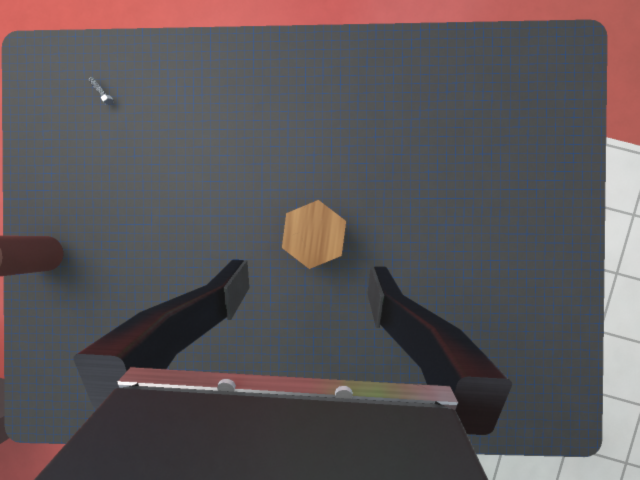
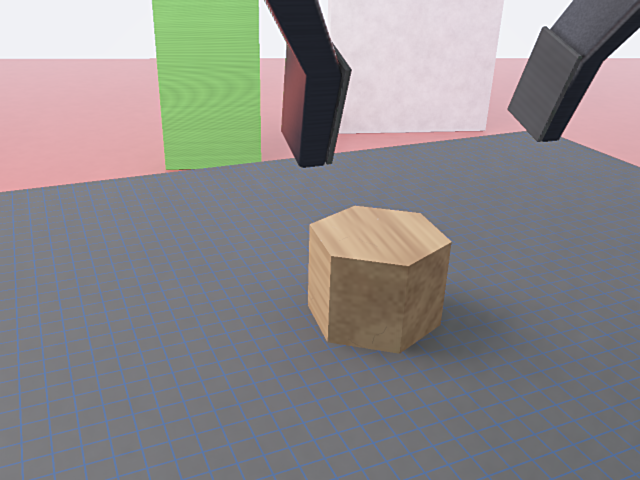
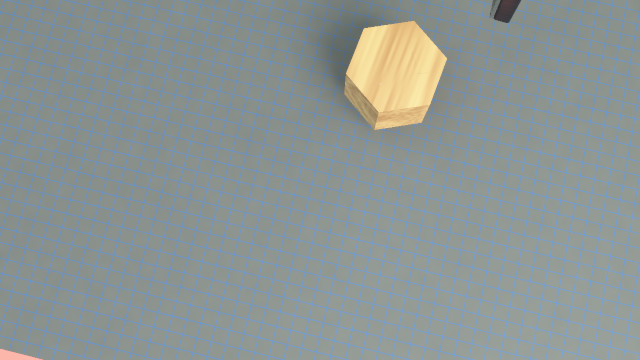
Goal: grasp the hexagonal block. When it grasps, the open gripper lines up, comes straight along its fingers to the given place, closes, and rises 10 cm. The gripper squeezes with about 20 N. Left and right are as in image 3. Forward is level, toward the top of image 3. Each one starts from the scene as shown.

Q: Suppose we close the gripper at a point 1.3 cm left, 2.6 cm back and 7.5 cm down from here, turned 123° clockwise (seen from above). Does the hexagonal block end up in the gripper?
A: Yes

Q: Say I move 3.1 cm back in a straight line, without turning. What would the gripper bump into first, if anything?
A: Nothing

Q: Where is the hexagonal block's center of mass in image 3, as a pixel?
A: (393, 77)
